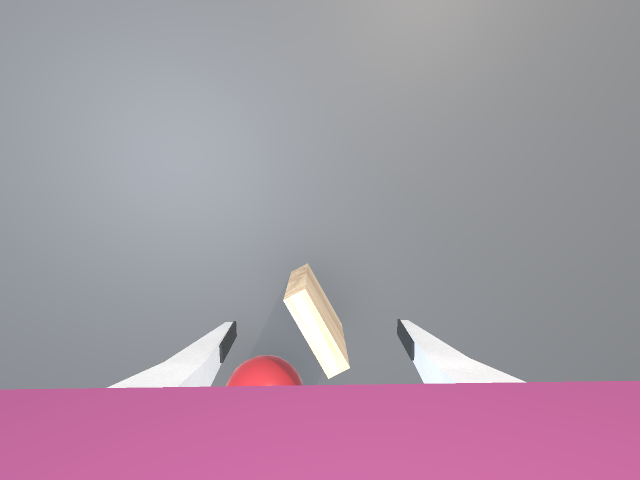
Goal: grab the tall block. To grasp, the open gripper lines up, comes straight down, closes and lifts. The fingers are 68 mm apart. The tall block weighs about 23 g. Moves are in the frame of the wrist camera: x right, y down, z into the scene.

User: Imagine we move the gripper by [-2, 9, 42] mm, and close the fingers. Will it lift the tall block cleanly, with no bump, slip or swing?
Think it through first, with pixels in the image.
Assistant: Open fingertips: [250, 325] and [376, 324]
Their height above the table: 53 mm
Way in: clear.
The fingers overlap it by 8 mm from their tips.
Width at the pads: 17 mm
Once gripped, the pads press on it head-on.
Weight: about 23 g
Center of mass: [316, 314], 3 mm horizontally from the middle of where it's gripped
The pads can hold that.
Answer: Yes
